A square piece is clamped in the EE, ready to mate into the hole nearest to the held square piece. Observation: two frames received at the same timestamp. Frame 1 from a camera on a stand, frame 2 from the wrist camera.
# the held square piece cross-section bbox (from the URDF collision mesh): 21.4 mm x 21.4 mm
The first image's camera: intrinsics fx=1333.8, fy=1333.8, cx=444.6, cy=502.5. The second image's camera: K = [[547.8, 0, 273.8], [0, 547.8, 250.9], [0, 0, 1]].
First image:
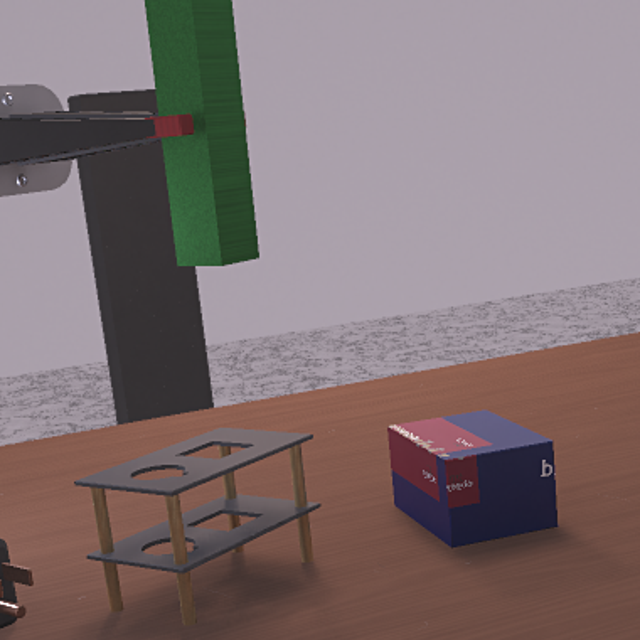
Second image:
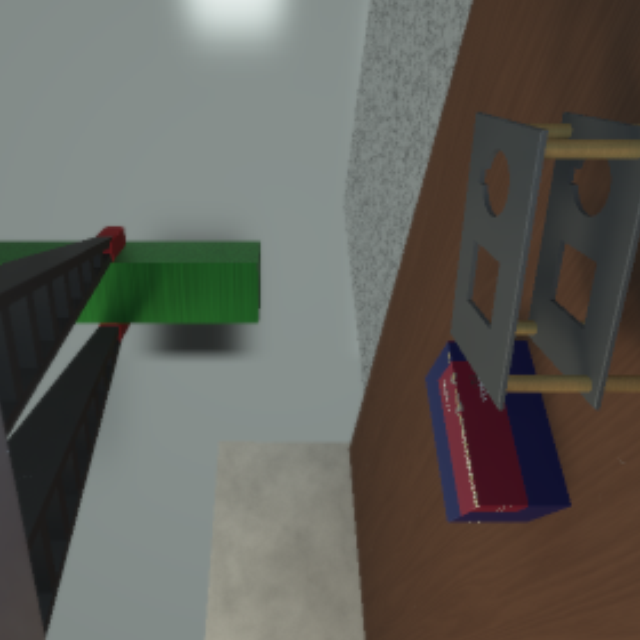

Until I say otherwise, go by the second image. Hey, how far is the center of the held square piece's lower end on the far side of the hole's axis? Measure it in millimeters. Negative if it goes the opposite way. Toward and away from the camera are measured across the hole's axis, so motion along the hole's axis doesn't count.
11.0
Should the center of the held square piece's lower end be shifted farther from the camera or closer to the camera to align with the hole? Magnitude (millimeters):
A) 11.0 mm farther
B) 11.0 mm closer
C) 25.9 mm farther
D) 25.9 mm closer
B
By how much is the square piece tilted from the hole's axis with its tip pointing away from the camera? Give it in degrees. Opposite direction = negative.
-1
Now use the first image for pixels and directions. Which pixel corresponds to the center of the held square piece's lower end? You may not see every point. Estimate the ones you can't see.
(218, 262)
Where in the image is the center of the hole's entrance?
(215, 449)
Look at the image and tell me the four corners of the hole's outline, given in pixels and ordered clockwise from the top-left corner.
(175, 455), (212, 441), (255, 444), (218, 459)
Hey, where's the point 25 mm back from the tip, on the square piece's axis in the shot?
(210, 192)
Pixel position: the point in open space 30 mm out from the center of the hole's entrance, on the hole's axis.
(205, 373)
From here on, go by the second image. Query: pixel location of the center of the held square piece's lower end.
(259, 280)
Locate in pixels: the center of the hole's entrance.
(482, 282)
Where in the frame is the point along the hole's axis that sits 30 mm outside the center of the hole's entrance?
(388, 282)
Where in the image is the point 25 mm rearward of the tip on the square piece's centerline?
(186, 280)
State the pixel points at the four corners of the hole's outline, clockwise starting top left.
(474, 239), (499, 262), (490, 329), (466, 299)
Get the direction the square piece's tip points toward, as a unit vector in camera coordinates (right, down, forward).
[1.00, 0.00, -0.02]
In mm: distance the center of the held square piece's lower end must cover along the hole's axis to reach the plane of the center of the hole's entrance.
71.7 mm
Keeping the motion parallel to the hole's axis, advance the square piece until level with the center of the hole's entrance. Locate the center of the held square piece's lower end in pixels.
(470, 281)
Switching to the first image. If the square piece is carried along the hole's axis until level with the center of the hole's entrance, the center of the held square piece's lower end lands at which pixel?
(242, 449)
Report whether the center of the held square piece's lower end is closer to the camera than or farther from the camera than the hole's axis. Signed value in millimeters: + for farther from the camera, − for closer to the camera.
-4.2
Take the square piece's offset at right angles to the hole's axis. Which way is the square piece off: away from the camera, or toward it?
toward
